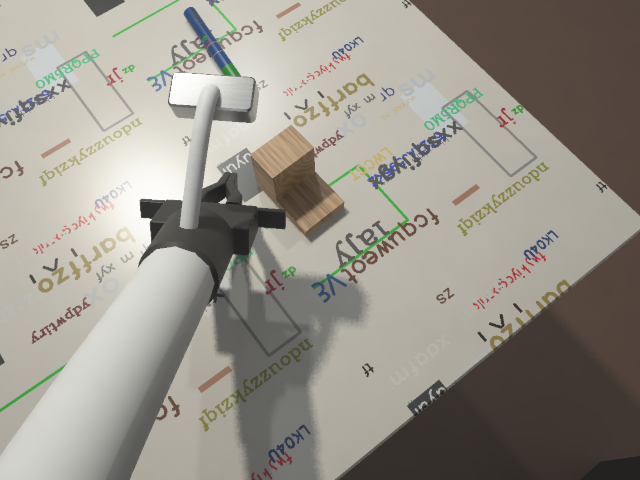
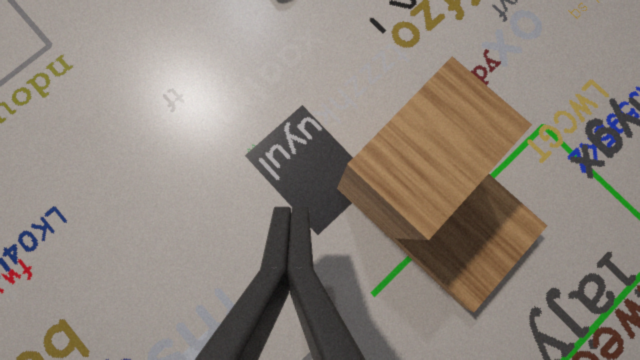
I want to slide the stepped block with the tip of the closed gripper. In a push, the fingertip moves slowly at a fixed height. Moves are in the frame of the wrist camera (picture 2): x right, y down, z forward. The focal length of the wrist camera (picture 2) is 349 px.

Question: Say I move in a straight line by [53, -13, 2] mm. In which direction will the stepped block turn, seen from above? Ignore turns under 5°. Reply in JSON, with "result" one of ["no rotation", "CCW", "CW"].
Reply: {"result": "no rotation"}

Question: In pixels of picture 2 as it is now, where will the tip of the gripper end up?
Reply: [426, 187]

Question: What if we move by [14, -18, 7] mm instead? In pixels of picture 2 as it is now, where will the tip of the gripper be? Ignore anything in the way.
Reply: [328, 176]

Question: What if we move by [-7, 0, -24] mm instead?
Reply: [263, 230]

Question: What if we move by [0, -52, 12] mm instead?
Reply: [294, 95]

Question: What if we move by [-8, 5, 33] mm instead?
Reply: [281, 224]
